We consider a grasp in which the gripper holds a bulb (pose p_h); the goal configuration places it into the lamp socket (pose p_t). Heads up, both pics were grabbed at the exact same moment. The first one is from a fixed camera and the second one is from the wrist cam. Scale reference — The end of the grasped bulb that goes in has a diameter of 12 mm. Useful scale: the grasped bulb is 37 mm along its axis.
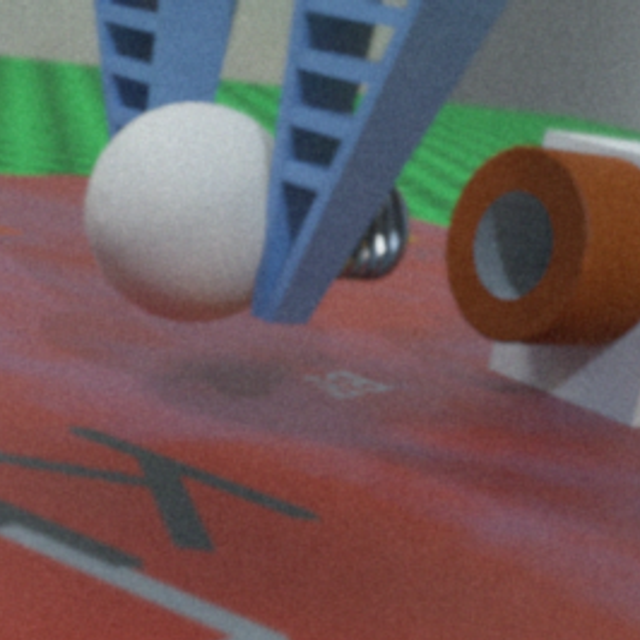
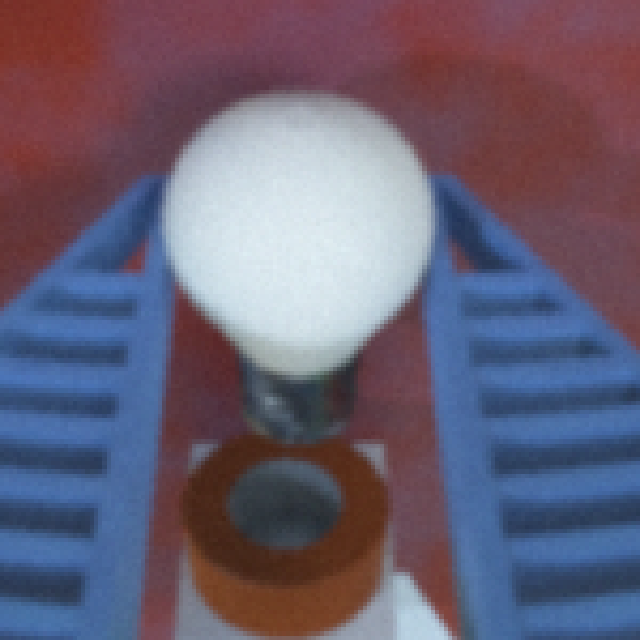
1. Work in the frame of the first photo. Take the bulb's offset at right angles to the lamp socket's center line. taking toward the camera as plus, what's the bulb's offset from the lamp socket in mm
-1.5 mm
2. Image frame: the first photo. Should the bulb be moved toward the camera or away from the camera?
toward the camera
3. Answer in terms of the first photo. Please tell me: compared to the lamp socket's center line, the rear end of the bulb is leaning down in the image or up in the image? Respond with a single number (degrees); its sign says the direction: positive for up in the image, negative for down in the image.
0
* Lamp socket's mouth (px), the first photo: (512, 245)
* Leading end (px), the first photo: (378, 230)
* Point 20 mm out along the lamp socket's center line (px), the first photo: (388, 234)
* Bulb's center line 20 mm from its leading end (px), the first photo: (238, 218)
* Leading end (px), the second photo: (298, 402)
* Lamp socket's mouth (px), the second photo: (285, 502)
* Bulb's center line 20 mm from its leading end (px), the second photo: (298, 269)
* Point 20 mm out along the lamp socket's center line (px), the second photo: (282, 402)
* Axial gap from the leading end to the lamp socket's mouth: 20.3 mm
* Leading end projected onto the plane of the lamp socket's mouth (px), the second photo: (299, 503)
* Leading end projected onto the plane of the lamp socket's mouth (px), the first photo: (503, 241)
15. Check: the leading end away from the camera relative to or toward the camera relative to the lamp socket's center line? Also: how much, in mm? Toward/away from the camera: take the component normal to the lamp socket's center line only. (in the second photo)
0.1 mm toward
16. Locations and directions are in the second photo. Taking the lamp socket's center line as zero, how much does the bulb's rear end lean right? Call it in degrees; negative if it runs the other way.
0
